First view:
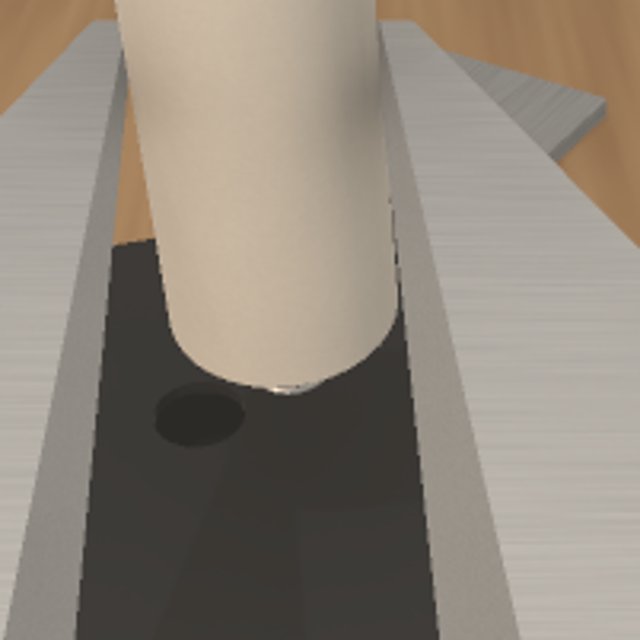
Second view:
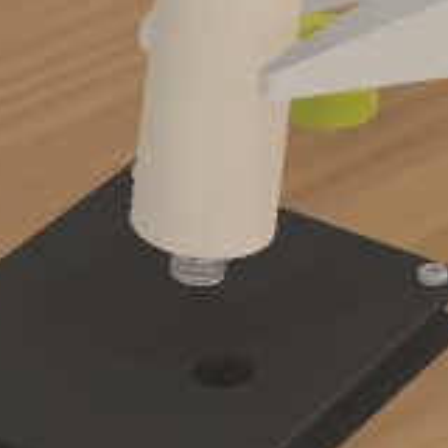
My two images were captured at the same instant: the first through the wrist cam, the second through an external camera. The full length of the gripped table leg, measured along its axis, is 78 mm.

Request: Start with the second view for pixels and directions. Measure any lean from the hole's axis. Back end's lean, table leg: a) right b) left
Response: a
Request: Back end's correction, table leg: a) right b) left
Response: b
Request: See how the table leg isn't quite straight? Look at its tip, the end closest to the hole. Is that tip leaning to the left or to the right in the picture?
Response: Left
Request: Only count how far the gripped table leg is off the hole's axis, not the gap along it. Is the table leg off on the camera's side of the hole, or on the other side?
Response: the other side
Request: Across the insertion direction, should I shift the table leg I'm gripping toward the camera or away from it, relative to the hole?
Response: I should shift it toward the camera.
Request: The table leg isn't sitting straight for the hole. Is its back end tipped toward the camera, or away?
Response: Away
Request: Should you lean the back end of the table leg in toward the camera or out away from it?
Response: toward
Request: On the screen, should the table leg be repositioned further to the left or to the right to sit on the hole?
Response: It should be repositioned further to the right.
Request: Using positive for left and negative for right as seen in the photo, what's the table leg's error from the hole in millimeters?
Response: +5 mm
